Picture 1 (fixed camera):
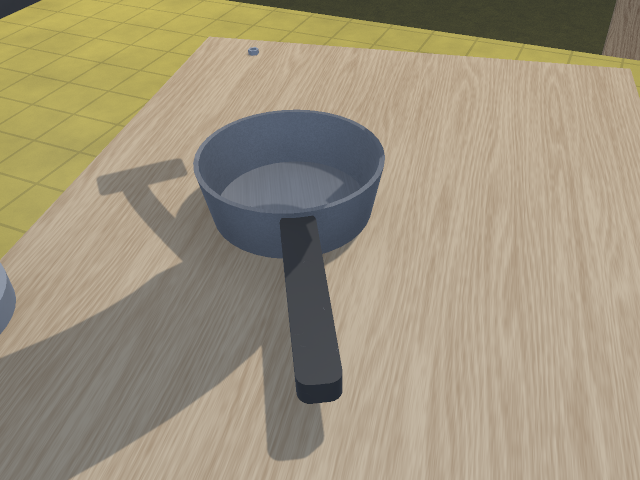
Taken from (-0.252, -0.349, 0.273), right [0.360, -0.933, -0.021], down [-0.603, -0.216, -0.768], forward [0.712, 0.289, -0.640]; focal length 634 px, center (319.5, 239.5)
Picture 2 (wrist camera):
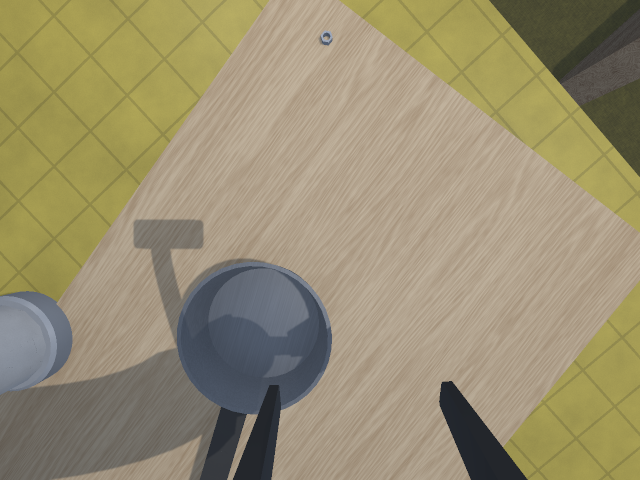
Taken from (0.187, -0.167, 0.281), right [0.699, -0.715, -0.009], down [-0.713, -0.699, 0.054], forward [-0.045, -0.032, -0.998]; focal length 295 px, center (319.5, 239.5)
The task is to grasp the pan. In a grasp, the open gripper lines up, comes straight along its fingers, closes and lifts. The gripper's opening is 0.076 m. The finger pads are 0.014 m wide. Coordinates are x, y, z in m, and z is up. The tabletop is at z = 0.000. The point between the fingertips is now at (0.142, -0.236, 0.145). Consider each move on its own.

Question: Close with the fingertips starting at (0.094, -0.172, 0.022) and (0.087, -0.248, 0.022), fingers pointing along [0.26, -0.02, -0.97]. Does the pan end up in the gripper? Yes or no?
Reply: No

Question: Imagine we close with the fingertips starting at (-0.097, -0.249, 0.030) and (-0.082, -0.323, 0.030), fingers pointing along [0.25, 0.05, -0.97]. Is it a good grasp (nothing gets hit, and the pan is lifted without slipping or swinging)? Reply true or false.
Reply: false

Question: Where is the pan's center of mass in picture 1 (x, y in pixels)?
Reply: (292, 197)
